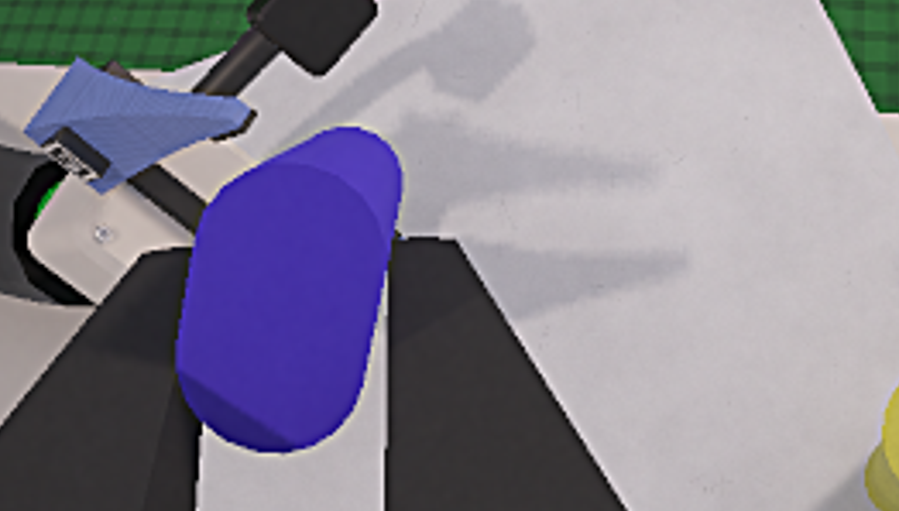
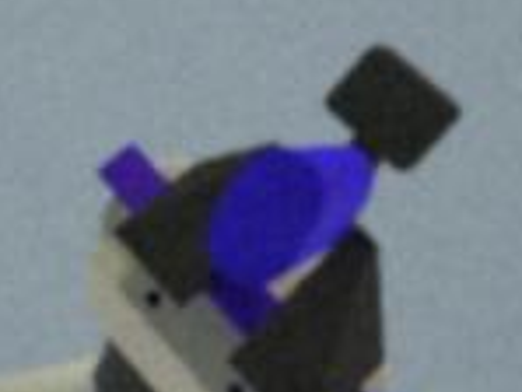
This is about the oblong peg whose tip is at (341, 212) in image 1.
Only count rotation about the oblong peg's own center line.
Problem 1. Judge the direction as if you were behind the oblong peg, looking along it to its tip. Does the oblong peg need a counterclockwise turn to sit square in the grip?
yes
